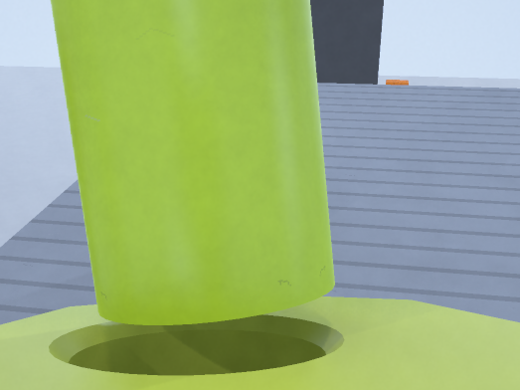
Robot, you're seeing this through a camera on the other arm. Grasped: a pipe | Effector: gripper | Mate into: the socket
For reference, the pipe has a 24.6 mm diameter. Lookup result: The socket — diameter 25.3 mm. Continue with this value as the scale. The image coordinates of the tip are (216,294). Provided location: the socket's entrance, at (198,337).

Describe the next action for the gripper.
Swing the pipe's tail end 6° to the right and 3° further from the camera, pivoting on its tip. Shift the pipe 2 mm to the left and 4 mm nearer to the camera. Then slide it straight in.
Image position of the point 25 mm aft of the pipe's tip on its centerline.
(186,45)
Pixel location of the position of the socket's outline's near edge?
(196,369)
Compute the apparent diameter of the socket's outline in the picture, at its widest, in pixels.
258 px
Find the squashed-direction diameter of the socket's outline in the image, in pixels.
54 px
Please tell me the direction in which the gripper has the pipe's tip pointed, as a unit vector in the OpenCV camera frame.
[0.11, 0.98, 0.18]
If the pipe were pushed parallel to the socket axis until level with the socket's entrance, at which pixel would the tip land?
(217,329)
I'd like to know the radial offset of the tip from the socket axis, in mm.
4 mm
